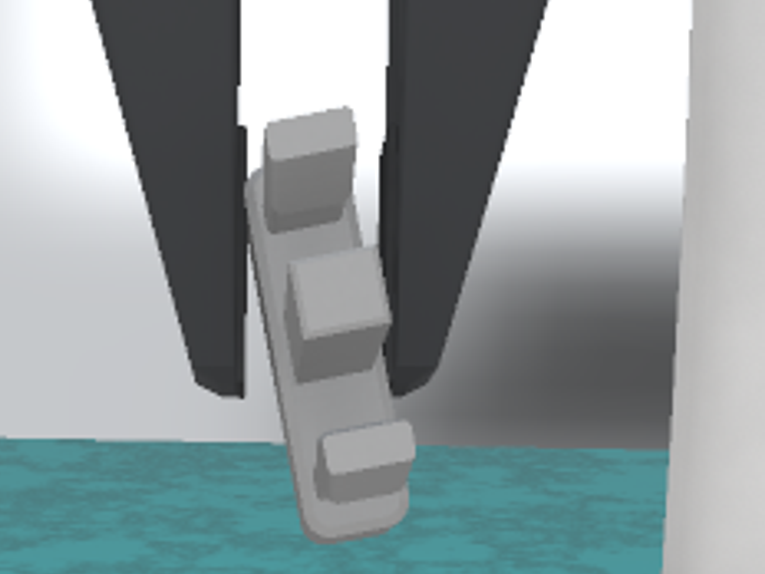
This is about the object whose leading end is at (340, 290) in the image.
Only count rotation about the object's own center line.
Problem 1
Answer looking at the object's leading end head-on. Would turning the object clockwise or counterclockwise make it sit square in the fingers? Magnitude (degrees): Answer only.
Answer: Clockwise, 11 deg
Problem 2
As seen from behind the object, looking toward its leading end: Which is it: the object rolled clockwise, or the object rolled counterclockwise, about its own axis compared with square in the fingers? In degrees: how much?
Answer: Clockwise, 11 deg
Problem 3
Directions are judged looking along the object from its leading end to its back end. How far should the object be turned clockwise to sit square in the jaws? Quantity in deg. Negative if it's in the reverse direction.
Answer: 11
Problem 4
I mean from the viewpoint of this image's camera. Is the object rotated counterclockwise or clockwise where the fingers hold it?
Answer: Counterclockwise
